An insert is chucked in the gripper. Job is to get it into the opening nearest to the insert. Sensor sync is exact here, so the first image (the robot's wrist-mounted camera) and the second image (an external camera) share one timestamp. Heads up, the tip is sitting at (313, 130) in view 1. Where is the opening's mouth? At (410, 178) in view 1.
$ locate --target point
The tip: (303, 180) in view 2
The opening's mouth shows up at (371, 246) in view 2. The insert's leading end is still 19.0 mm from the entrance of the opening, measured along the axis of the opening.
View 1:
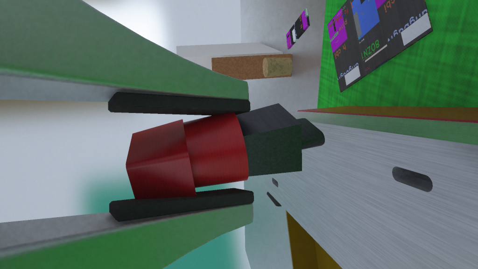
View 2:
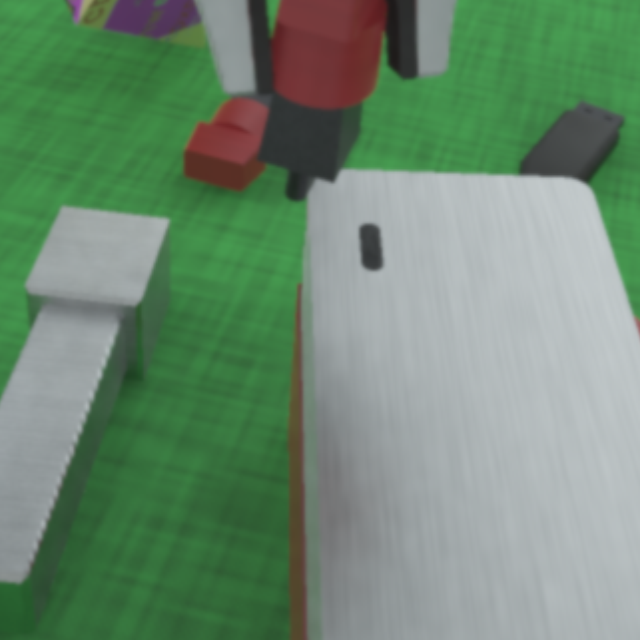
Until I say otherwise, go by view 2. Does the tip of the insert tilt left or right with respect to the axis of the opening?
Left

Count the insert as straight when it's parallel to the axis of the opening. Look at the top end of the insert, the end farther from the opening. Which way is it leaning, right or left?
Right

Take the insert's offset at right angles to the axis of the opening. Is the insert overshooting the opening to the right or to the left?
left

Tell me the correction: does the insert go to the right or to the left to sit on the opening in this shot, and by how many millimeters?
To the right, 11.2 millimeters

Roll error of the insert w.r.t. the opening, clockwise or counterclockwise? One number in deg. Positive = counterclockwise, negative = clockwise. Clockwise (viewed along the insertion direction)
-18

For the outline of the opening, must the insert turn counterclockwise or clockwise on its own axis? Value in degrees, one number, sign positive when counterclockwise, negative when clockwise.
18

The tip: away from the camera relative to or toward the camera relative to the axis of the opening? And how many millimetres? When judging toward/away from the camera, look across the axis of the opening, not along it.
Toward, 9.4 mm

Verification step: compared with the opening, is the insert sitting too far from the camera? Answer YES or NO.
NO

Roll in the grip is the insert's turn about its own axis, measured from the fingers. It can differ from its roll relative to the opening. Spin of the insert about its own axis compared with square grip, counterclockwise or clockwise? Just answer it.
Clockwise
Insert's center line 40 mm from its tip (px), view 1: (140, 163)
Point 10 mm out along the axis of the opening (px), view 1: (370, 184)
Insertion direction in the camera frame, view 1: [0.98, -0.10, 0.18]
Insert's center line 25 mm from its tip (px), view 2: (329, 31)
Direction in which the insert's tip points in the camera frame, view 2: [-0.20, 0.79, 0.58]
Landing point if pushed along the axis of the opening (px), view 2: (297, 278)
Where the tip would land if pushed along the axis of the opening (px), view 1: (385, 123)
